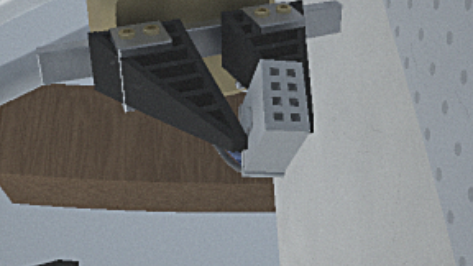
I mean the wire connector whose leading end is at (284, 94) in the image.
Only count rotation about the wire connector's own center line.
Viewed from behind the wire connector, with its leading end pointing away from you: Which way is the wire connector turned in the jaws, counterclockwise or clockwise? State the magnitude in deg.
Counterclockwise, 17°
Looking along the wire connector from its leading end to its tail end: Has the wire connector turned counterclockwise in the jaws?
No
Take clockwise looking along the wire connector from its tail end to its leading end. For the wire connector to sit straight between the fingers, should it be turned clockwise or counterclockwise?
Clockwise
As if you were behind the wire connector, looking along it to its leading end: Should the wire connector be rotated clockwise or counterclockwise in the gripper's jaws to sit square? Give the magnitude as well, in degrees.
Clockwise, 17°
